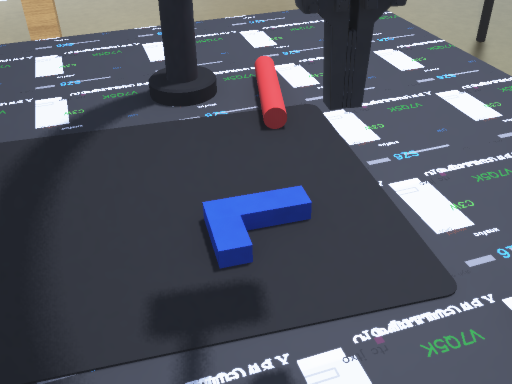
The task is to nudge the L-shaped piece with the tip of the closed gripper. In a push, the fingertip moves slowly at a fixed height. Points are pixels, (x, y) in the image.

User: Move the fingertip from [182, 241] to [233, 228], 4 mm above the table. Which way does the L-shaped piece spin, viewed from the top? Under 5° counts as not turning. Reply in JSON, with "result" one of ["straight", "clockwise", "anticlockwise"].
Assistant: {"result": "straight"}
